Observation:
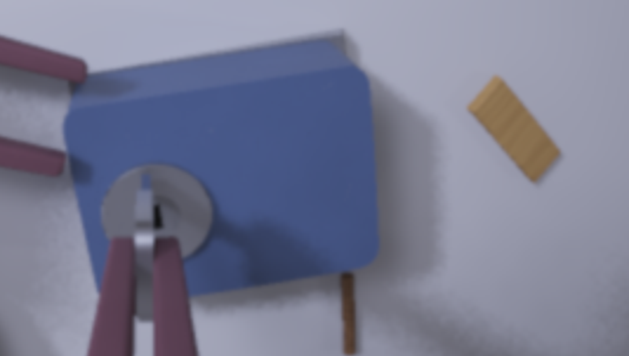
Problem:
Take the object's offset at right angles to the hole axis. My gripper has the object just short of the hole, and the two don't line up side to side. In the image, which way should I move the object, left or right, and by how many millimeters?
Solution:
Right, 2.8 mm
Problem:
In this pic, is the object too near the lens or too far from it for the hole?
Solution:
Too near
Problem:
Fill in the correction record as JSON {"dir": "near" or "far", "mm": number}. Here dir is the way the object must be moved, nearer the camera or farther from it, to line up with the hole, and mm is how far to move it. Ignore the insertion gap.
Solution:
{"dir": "far", "mm": 10.8}
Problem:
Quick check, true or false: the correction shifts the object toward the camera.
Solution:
False
